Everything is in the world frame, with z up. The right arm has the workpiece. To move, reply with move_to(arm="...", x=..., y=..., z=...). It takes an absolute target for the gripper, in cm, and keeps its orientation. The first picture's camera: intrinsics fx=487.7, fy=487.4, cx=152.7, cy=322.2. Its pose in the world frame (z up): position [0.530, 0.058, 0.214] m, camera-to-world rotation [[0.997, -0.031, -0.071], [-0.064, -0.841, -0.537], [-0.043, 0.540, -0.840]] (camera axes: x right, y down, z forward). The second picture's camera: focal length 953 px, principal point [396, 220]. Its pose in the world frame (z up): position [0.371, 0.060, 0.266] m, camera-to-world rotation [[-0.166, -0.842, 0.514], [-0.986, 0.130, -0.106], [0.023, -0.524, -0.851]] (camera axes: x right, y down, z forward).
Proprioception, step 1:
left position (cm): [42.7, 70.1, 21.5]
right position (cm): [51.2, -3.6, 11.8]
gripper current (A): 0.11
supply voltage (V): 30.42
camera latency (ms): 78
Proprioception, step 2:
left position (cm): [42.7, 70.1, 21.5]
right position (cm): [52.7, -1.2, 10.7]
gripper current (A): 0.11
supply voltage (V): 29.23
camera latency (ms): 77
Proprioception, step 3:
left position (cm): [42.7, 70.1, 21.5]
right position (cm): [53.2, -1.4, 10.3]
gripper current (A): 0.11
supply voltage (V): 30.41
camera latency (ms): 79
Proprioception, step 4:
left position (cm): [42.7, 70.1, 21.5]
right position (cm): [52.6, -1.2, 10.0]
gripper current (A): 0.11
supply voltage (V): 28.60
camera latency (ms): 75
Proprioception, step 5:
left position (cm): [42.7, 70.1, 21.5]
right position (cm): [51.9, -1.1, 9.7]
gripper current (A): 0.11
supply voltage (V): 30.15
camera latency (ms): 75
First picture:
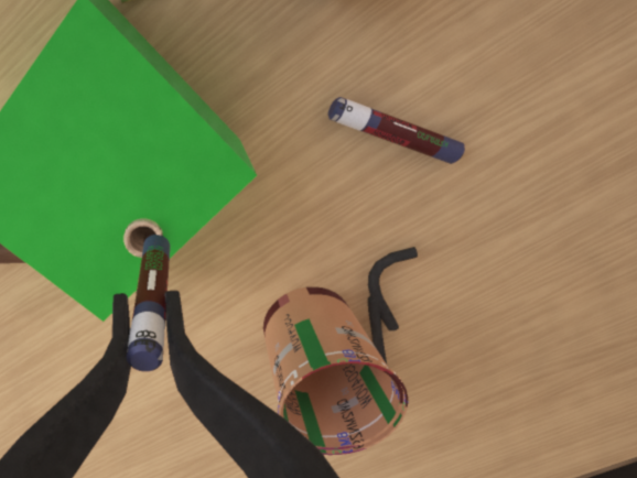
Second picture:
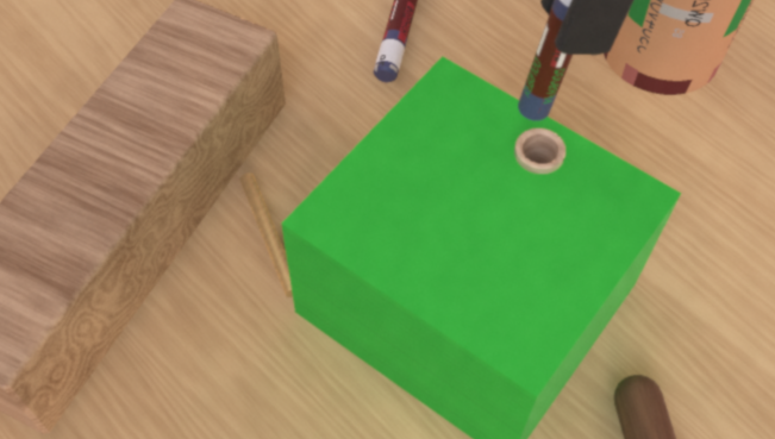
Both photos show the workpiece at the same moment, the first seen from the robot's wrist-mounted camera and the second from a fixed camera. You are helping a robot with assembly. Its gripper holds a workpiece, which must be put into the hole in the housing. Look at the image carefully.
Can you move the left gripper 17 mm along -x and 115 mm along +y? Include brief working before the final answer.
Now at [42.7, 70.1, 21.5]
Move by [-1.7, 11.5, 0.0]
x: 42.7 - 1.7 = 41.0
y: 70.1 + 11.5 = 81.6
z: 21.5 + 0.0 = 21.5
Answer: move_to(arm="left", x=41.0, y=81.6, z=21.5)
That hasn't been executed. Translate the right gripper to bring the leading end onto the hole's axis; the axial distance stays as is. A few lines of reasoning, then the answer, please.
Now at [51.9, -1.1, 9.7]
Move by [-0.5, -0.2, 0.0]
x: 51.9 - 0.5 = 51.4
y: -1.1 - 0.2 = -1.3
z: 9.7 + 0.0 = 9.7
Answer: move_to(arm="right", x=51.4, y=-1.3, z=9.7)
